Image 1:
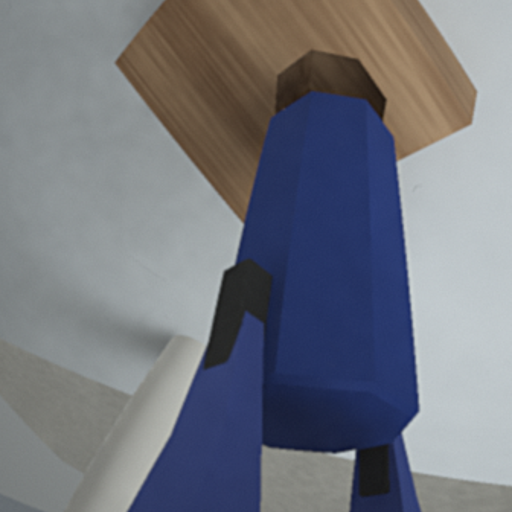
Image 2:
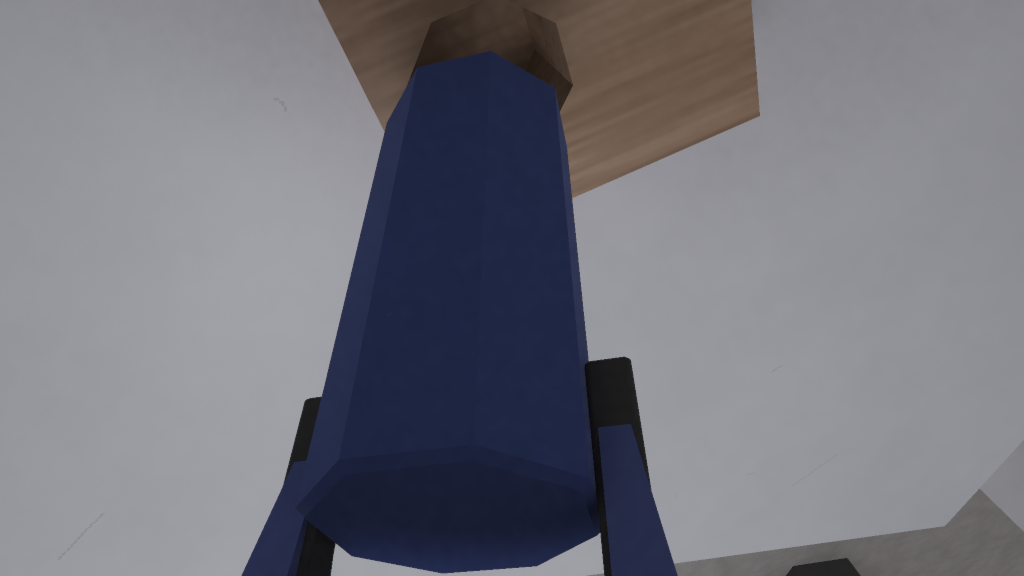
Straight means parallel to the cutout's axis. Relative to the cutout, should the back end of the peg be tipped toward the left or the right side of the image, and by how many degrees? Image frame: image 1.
Toward the left side, 16 degrees

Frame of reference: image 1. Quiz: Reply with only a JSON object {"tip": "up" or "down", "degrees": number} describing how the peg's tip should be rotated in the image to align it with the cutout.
{"tip": "down", "degrees": 10}

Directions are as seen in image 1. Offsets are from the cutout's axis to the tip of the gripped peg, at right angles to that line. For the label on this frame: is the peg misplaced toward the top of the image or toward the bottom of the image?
Bottom

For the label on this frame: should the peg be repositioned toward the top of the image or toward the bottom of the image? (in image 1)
Top

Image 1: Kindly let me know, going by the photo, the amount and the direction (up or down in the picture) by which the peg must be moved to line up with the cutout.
Up, 5.6 mm

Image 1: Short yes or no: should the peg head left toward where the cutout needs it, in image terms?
Yes
